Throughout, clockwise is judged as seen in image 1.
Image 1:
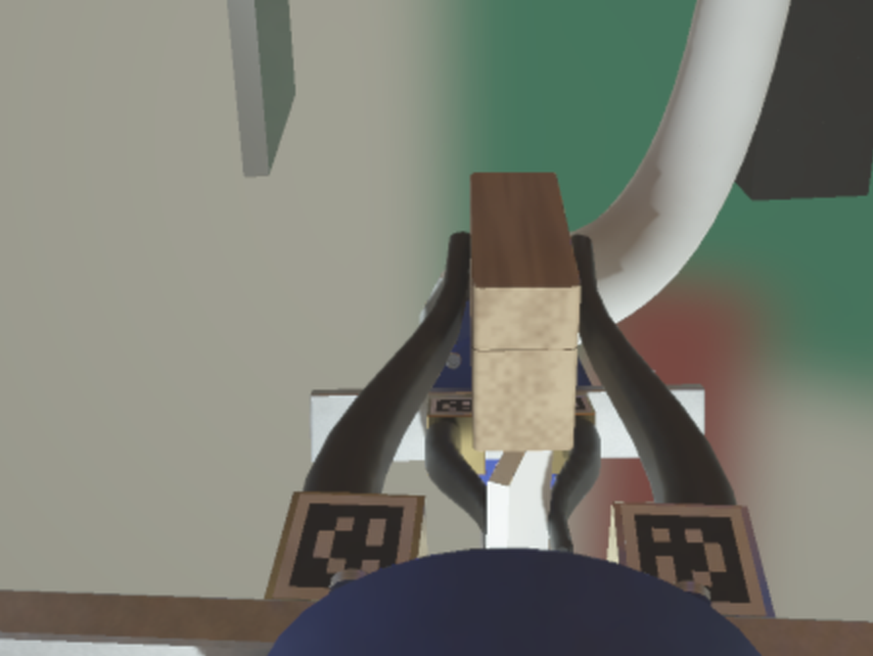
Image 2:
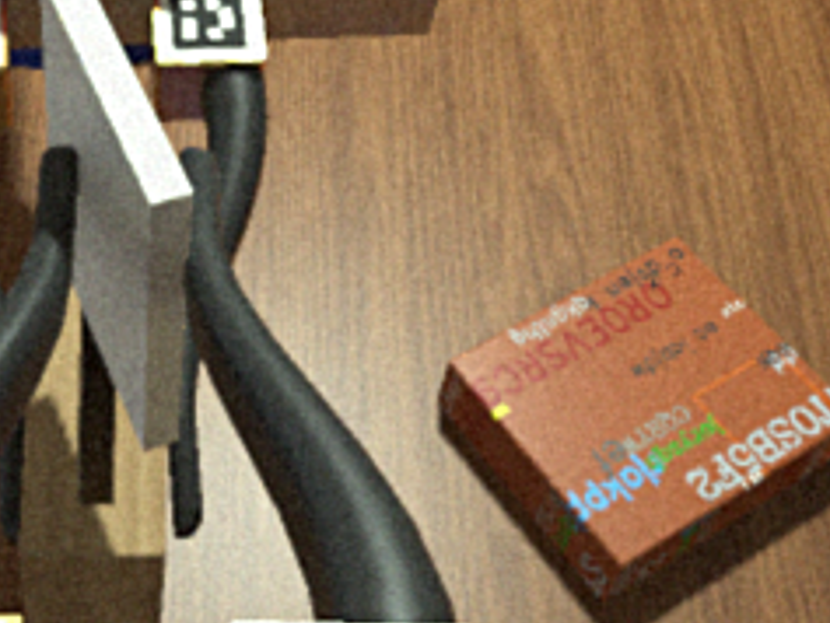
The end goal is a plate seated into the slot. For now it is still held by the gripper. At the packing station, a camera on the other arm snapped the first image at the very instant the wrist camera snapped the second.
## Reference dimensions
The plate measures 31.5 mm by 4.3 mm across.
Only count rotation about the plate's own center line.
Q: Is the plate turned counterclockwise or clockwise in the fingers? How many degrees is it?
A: clockwise, 22°
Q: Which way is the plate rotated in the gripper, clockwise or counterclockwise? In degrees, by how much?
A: clockwise, 22°
